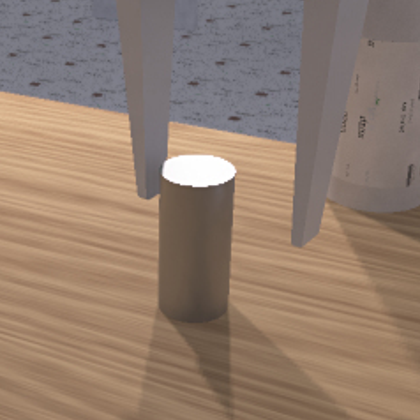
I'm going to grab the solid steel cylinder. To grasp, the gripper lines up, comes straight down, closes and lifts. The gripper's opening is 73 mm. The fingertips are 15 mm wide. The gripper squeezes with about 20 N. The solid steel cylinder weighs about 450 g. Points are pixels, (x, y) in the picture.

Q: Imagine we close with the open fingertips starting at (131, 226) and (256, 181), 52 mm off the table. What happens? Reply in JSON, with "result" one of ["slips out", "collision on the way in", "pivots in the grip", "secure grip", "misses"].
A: {"result": "secure grip"}
